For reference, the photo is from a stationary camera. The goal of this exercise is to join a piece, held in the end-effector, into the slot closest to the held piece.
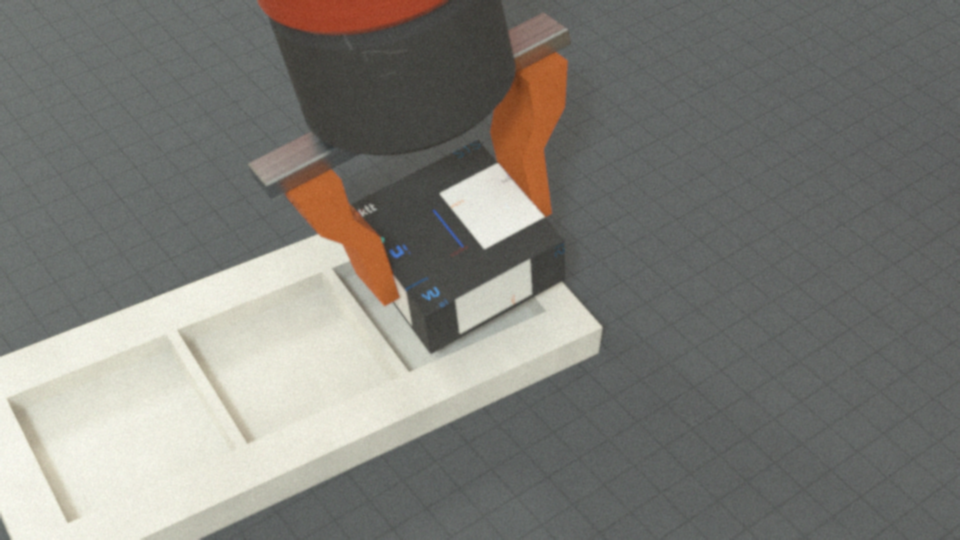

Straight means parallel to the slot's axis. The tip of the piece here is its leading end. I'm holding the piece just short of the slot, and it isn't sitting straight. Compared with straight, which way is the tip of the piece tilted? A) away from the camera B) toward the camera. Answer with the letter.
A

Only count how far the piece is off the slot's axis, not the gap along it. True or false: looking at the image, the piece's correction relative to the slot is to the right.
False

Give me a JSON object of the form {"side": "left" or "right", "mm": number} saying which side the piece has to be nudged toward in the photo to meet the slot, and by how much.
{"side": "left", "mm": 6}

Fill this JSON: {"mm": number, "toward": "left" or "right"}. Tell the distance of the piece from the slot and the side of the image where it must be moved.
{"mm": 6, "toward": "left"}

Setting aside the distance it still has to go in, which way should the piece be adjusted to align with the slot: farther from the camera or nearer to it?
Nearer

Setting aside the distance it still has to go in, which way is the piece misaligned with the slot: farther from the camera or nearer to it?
Farther

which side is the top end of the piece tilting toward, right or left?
left

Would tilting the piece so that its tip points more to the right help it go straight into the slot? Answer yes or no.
no
